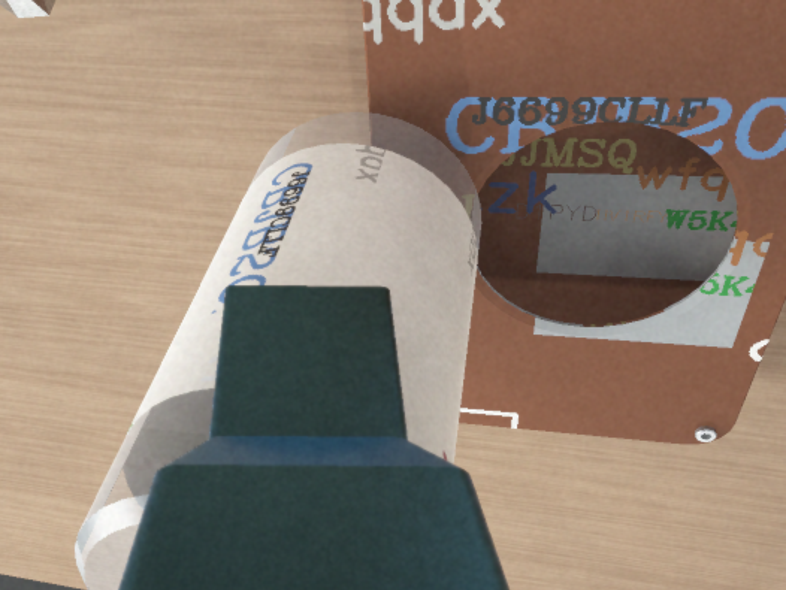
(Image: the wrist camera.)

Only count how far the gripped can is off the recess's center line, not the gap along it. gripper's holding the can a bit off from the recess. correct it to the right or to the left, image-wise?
to the right

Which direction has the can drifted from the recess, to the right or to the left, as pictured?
It has drifted to the left.

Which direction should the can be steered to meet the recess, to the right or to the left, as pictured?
It should be steered to the right.

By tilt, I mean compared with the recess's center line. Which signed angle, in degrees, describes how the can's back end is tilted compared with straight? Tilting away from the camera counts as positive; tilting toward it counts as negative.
-2°

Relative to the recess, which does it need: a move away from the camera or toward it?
away
